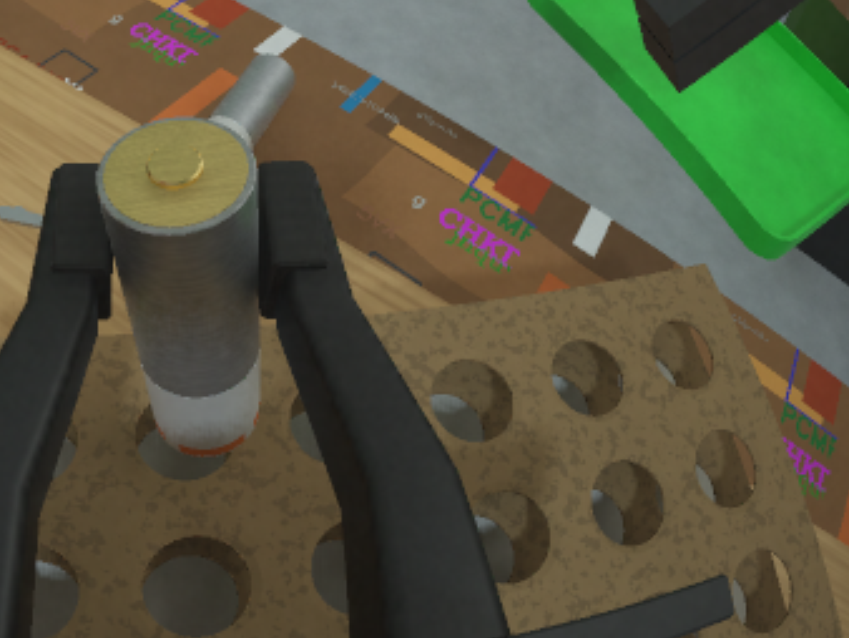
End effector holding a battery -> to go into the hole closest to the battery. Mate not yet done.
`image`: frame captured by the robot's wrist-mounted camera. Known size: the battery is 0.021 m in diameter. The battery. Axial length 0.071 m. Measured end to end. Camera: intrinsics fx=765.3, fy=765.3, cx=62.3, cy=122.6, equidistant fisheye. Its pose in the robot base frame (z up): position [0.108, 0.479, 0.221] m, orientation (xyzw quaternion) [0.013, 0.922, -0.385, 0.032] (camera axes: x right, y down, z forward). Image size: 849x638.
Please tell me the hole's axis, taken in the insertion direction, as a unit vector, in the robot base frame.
[0.00, 0.00, -1.00]
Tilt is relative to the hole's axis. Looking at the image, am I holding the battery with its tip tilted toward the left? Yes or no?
No
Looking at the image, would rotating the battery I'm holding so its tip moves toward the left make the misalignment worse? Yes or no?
No
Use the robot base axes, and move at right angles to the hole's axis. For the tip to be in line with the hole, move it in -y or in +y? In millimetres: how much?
-y, 0.1 mm
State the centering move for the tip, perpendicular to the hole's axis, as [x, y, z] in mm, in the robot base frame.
[3.5, -0.1, 0.0]
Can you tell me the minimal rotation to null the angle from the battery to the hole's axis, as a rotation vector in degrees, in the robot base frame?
[-3, -8, 0]
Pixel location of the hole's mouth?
(185, 432)
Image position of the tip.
(206, 410)
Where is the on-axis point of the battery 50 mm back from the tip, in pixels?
(188, 262)
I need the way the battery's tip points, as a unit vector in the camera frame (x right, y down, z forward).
[0.20, 0.73, 0.65]
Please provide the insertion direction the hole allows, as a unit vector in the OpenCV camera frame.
[0.07, 0.71, 0.70]
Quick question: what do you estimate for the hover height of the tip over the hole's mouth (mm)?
11.8 mm
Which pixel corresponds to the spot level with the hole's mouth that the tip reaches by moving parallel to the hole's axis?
(201, 431)
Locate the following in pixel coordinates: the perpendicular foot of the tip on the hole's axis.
(189, 411)
